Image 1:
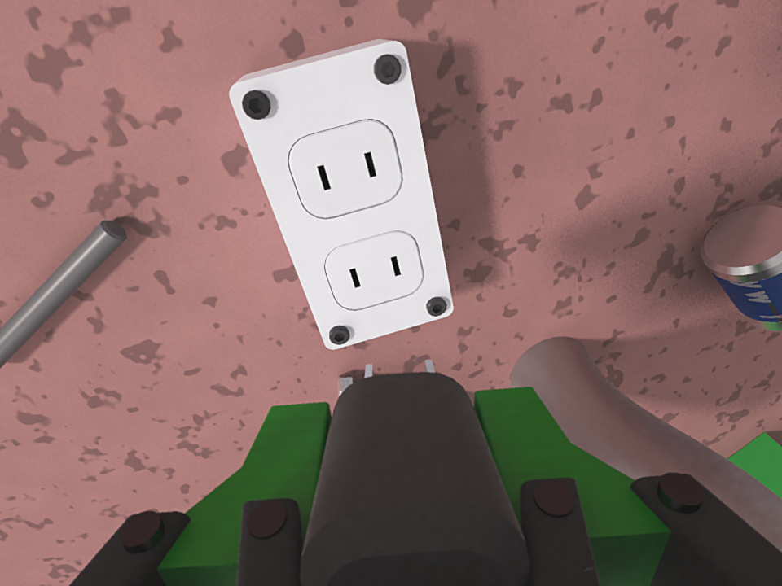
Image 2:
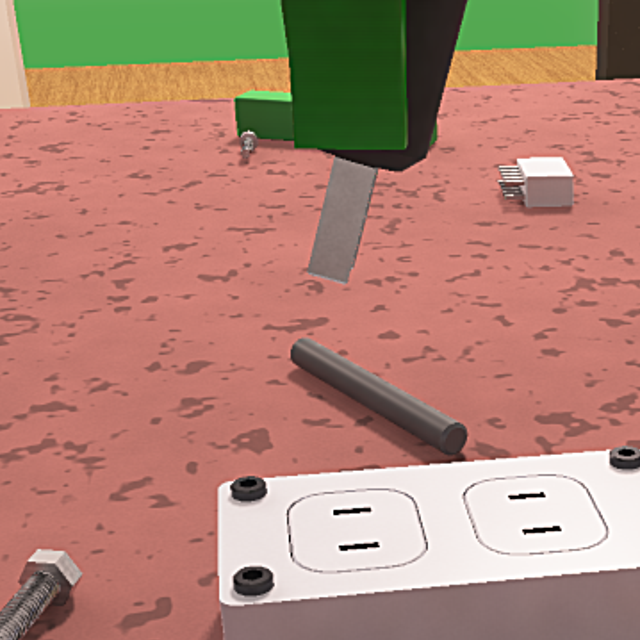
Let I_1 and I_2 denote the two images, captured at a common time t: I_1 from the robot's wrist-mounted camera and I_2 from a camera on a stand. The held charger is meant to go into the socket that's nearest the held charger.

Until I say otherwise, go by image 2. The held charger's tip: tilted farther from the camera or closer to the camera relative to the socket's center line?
closer
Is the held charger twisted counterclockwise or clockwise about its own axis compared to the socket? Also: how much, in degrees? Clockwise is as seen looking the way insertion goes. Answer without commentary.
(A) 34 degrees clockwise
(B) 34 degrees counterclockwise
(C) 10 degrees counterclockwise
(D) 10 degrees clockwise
D
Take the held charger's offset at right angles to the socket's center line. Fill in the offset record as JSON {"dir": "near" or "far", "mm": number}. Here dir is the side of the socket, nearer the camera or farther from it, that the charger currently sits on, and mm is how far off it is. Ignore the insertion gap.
{"dir": "far", "mm": 1.8}
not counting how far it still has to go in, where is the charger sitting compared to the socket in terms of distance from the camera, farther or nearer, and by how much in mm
farther, 1.8 mm
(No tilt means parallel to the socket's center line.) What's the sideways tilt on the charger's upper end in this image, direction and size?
Right, 17°
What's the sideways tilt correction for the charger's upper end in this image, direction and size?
Left, 17°
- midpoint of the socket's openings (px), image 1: (375,272)
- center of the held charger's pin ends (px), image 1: (399,374)
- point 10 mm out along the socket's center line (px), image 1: (380,288)
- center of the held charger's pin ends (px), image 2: (330,271)
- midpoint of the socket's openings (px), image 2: (355,528)
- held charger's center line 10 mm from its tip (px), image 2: (346,209)
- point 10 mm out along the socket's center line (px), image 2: (352,476)
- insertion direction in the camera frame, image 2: [0.00, 0.87, 0.49]
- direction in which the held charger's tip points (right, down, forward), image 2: [-0.28, 0.90, 0.34]
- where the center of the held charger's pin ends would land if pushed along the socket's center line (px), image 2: (346,523)
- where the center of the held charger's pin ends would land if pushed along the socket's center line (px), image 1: (370,278)
